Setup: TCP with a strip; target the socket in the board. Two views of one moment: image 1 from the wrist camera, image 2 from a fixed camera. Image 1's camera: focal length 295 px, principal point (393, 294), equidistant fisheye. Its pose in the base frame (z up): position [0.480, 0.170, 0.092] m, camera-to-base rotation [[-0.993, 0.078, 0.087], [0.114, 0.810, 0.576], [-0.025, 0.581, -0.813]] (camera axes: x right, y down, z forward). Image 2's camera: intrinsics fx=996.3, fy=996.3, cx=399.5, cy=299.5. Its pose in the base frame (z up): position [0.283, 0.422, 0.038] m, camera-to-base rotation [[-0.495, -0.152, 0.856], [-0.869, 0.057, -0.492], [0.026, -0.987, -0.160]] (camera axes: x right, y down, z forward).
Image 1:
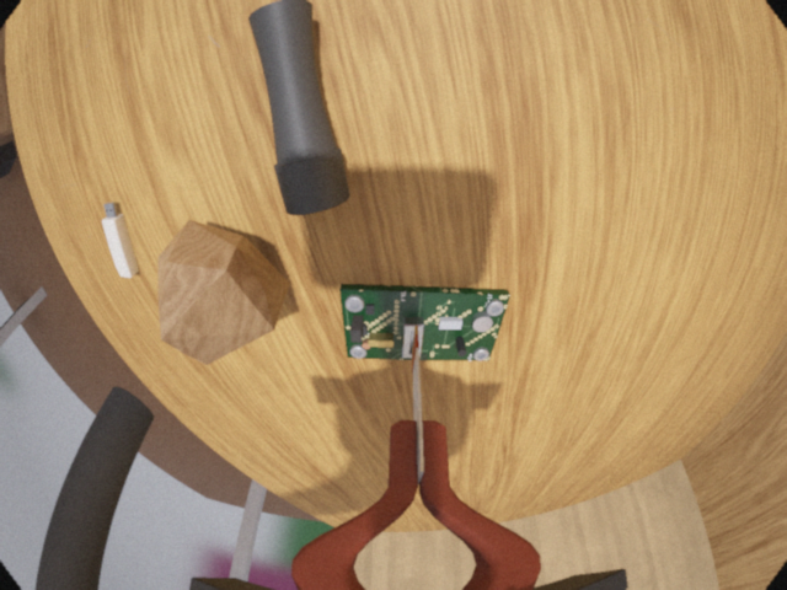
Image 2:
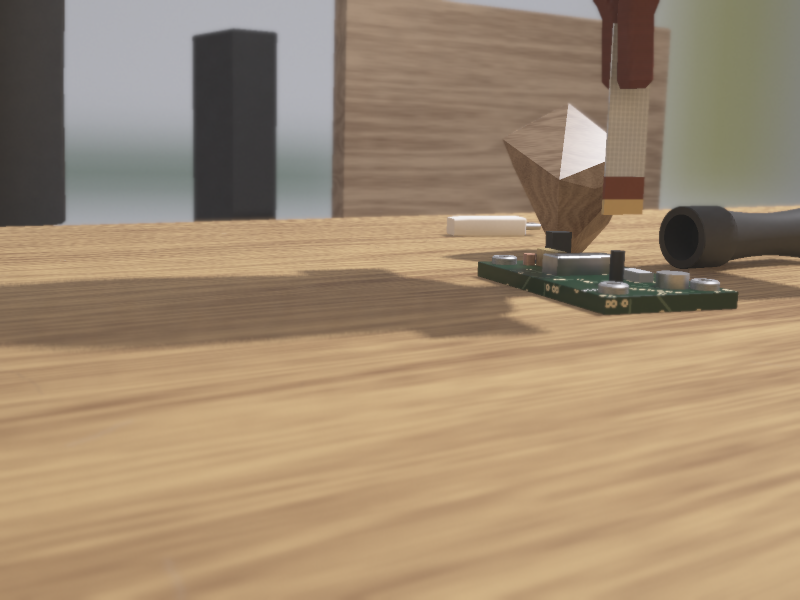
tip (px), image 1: (414, 338)
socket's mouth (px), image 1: (412, 343)
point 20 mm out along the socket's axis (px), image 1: (414, 383)
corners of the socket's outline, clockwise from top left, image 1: (411, 331), (416, 331), (413, 354), (409, 353)
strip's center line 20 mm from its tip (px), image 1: (416, 386)
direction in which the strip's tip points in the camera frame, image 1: [0.03, -0.58, 0.81]
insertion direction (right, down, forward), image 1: [0.03, -0.58, 0.81]
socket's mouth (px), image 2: (580, 254)
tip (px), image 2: (622, 214)
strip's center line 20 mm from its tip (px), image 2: (626, 138)
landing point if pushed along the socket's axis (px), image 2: (619, 253)
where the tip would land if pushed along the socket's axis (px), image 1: (413, 319)
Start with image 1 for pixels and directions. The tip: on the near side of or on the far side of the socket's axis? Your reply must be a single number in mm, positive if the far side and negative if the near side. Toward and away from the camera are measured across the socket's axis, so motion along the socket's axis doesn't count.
-12
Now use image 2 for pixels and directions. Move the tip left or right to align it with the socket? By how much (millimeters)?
10 mm left
